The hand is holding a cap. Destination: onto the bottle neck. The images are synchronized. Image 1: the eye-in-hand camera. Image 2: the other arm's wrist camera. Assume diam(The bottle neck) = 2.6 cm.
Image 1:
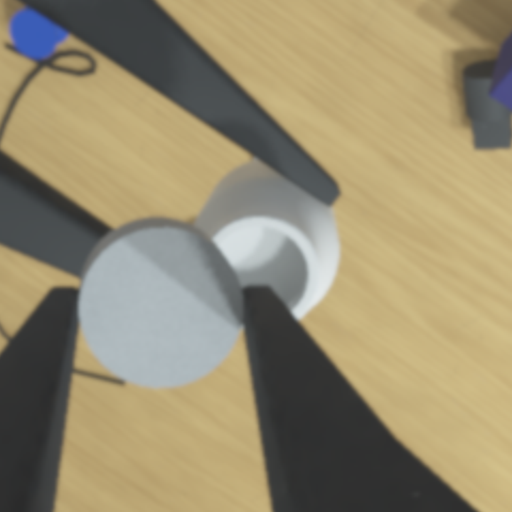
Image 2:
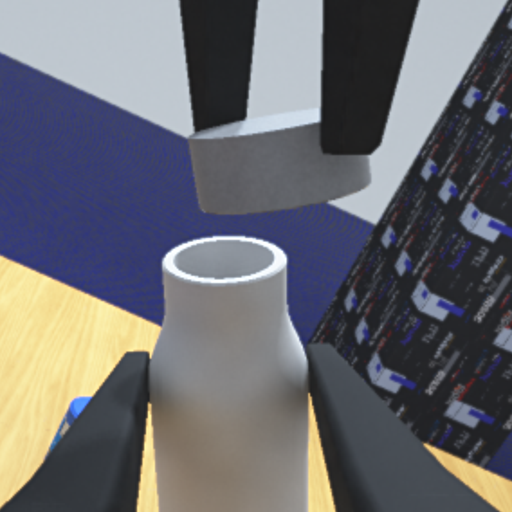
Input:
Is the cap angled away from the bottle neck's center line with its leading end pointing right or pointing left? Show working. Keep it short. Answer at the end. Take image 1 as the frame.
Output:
Leading end at (156, 292)
10 mm back along its center line: (160, 304)
If it were straight, that would be at (149, 304)
The difference has a component of 10.5 px right
At about 5.16 px/mm, that's 10.5 / 5.16 = 2.0 mm
Its tail end leans asin(2.0 / 10) = 12° that way, so its leading end points left
Answer: left
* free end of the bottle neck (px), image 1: (258, 274)
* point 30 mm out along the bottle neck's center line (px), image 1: (252, 308)
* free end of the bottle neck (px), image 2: (223, 258)
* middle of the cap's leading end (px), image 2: (284, 194)
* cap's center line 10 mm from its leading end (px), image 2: (276, 140)
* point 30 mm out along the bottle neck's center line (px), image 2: (218, 116)
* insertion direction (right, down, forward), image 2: [0.08, 0.91, 0.41]
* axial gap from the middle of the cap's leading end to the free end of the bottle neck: 18.9 mm
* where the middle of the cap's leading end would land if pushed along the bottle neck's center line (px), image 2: (284, 288)
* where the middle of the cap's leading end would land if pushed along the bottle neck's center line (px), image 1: (167, 272)
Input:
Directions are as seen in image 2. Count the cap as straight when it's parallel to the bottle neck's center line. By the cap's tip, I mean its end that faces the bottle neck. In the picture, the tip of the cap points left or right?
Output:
right
